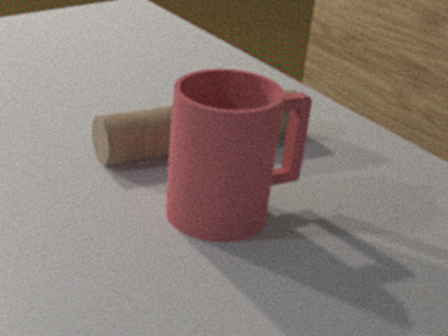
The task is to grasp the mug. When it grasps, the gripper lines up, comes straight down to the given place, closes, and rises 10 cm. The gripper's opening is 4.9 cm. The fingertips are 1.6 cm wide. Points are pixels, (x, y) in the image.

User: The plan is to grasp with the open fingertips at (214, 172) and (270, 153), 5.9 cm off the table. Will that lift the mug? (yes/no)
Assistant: no
